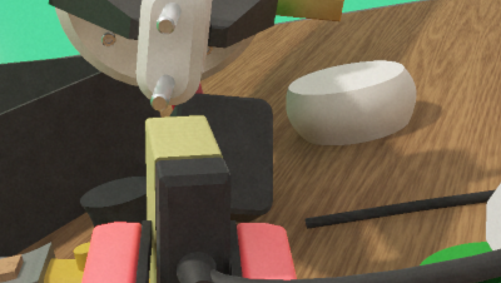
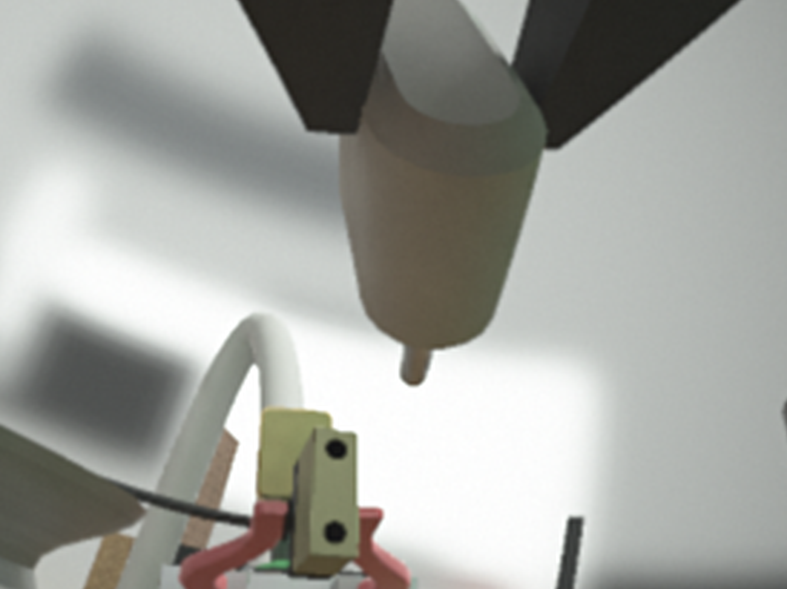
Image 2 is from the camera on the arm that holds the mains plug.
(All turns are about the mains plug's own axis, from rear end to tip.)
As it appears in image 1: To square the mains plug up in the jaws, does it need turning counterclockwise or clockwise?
clockwise

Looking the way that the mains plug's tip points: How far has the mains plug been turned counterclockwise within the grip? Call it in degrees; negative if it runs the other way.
-2

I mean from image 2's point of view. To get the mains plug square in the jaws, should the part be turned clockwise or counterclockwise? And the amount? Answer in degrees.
counterclockwise, 2°

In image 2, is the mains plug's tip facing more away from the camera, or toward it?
away
